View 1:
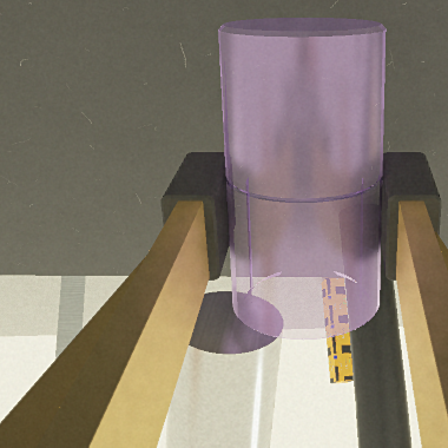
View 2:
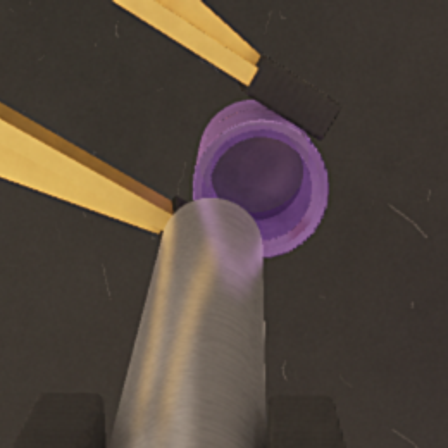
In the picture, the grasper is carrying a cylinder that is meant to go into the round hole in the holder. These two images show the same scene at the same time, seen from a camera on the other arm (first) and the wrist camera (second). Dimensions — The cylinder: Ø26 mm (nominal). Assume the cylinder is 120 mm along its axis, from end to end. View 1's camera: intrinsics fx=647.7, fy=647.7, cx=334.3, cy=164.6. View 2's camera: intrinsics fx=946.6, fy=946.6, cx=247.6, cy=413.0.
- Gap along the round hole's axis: 3.1 mm
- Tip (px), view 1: [228, 320]
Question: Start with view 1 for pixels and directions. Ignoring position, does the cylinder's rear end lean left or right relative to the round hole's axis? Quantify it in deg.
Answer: 6.6° left
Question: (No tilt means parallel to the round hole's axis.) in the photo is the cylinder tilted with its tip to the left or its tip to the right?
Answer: right
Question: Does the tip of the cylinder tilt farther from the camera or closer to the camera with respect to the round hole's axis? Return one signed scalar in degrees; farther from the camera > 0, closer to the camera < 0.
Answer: -2.9
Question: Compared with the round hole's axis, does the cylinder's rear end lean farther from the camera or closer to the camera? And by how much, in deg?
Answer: 2.9° farther
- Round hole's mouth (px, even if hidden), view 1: [306, 300]
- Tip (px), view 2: [212, 247]
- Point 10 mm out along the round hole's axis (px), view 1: [307, 337]
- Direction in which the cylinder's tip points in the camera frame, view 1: [0.12, -0.94, -0.33]
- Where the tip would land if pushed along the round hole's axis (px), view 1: [227, 308]
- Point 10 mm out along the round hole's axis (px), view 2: [262, 198]
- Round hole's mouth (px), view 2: [261, 191]
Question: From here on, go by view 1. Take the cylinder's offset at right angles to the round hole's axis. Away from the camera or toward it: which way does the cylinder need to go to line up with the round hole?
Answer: away
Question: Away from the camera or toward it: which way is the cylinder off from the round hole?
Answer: toward
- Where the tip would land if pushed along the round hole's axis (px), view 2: [212, 244]
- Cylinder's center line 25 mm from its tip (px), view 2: [207, 284]
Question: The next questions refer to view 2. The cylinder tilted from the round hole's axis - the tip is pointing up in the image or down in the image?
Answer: Up
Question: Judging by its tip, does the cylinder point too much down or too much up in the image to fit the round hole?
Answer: up
